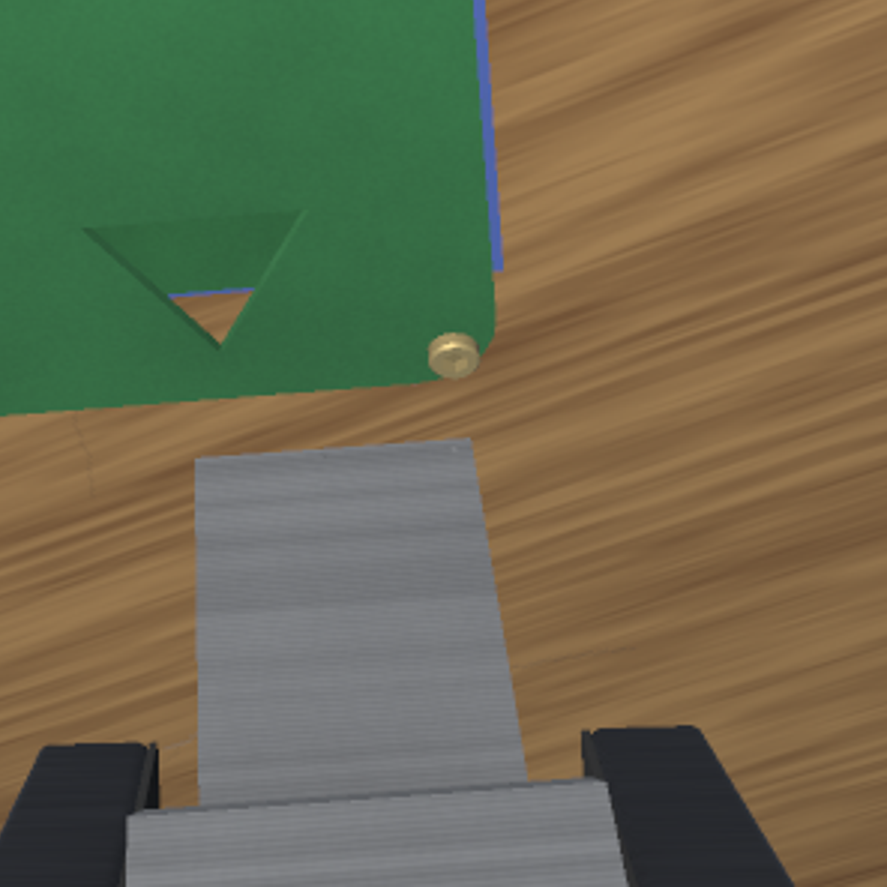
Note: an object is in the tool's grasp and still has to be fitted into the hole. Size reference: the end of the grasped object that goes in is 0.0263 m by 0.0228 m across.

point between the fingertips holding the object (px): (371, 806)
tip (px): (335, 498)
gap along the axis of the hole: 38 mm
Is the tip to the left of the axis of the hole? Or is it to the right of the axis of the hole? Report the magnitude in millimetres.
14 mm right
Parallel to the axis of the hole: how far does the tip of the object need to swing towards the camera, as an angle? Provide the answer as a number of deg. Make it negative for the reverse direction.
0
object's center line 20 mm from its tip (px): (352, 694)
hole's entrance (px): (203, 265)
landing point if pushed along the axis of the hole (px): (325, 211)
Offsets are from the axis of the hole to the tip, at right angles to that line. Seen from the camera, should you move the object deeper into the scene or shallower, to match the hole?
Deeper
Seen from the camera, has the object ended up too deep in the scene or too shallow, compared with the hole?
Too shallow
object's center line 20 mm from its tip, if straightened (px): (342, 695)
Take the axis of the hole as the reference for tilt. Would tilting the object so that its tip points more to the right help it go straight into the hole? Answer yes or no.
yes
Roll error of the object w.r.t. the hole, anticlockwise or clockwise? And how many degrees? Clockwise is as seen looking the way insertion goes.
4° clockwise
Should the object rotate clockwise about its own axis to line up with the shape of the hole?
no
